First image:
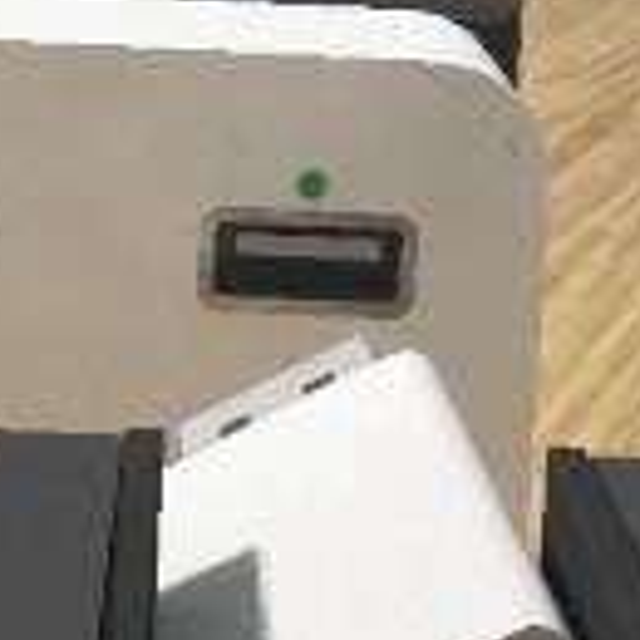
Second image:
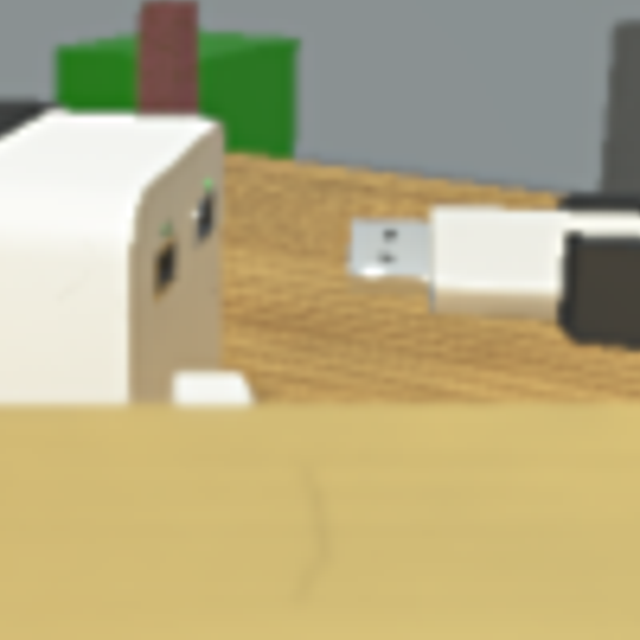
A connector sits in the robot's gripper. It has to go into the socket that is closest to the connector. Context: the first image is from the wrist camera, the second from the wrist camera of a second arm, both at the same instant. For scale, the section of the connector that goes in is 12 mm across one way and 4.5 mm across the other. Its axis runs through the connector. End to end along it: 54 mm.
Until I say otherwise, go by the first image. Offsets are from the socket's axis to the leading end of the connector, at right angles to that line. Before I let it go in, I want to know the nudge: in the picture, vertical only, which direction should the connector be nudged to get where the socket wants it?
Up
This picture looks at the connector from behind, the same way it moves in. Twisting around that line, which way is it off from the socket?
Counterclockwise.
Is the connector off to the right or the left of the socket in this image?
The left
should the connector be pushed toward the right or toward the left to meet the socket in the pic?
toward the right
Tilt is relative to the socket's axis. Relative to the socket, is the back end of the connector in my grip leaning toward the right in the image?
Yes
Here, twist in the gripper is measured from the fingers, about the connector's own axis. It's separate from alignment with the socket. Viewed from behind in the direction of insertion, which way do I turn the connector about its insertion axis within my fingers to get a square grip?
Clockwise
